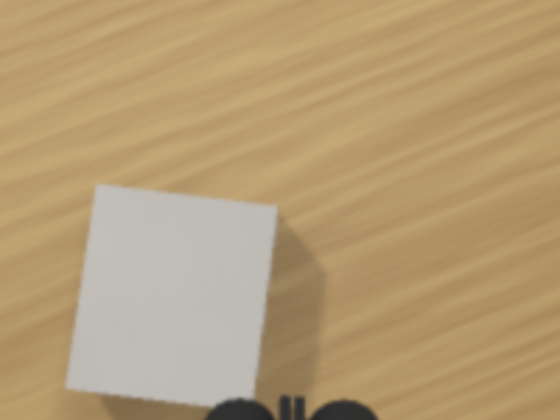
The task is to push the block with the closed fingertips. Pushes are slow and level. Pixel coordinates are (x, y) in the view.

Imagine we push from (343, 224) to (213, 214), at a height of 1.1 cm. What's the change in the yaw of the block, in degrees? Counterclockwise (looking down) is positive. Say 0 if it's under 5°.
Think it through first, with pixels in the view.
In the view, it goes mostly left.
The center of mass is at (179, 295).
The push's line passes above the center of mass.
Pushing left, above the center of mass, turns it counterclockwise.
Answer: 28
